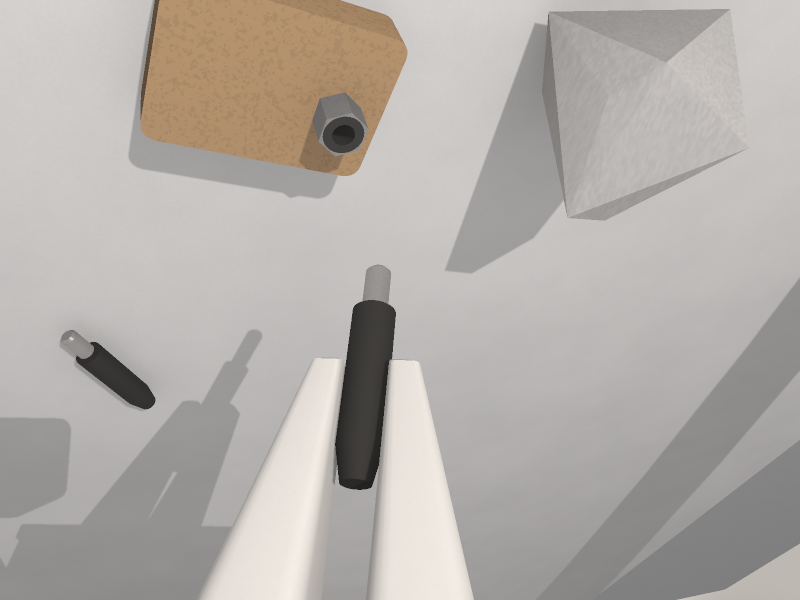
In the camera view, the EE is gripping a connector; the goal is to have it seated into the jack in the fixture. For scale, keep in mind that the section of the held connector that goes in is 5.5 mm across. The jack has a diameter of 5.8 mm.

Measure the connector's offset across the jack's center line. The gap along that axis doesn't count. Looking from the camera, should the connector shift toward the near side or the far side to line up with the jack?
Near side
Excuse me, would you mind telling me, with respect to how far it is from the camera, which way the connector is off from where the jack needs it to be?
Too far from the camera
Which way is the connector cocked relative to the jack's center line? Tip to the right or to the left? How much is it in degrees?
Right, 19°
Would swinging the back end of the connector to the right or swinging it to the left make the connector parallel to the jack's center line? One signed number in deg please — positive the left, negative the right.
-19
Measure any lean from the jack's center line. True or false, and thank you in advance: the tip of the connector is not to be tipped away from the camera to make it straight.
False
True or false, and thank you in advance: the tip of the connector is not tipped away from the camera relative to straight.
True
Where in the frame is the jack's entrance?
(343, 135)
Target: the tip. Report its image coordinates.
(378, 270)
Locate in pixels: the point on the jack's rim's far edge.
(346, 144)
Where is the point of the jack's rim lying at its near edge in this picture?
(340, 125)
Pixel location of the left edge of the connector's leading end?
(370, 270)
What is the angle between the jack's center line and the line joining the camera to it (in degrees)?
35°
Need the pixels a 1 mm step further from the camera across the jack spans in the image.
3.5
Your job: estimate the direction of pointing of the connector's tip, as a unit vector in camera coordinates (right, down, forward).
[0.07, -0.82, 0.56]
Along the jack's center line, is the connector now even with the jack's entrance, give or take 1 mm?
No
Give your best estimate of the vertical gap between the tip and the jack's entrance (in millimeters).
38.0 mm
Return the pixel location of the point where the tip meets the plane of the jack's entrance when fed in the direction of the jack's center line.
(345, 165)
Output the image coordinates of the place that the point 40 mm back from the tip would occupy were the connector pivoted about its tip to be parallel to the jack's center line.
(429, 428)
